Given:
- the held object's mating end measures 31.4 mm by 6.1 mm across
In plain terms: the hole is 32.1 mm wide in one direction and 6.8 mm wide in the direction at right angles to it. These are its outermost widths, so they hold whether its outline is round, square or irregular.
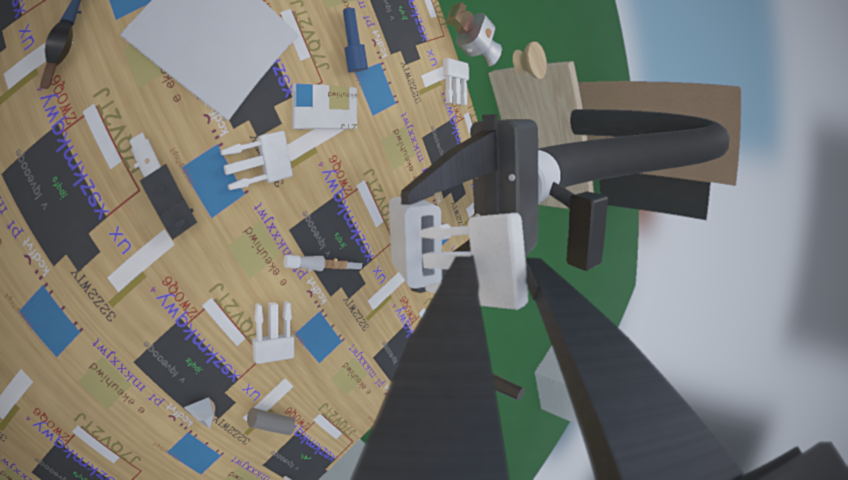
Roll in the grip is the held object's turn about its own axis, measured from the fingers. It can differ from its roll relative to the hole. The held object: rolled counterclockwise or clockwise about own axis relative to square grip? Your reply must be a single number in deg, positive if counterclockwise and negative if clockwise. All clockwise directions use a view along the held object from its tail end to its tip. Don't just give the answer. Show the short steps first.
Across its tip, its midline runs from (423, 229) to (430, 289)
Square in the fingers, that would run from (428, 229) to (426, 290)
So it's rolled about 12° counterclockwise
Answer: +12
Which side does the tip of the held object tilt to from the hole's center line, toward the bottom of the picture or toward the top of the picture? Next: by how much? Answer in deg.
down, 12°
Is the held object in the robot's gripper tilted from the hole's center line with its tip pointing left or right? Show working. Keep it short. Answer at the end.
Tip at (427, 260)
30 mm back along its center line: (478, 260)
If it were straight, that would be at (451, 283)
The difference has a component of 30.7 px right
At about 2.33 px/mm, that's 30.7 / 2.33 = 13.2 mm
Its tail end leans asin(13.2 / 30) = 26° that way, so its tip points left
Answer: left
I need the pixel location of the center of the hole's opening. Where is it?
(428, 246)
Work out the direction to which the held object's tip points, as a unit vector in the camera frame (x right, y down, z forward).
[-0.70, 0.02, 0.72]
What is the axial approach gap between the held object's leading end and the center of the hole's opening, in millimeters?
15.9 mm
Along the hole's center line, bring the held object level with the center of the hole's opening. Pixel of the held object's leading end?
(417, 250)
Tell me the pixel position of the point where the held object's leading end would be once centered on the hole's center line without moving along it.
(438, 255)
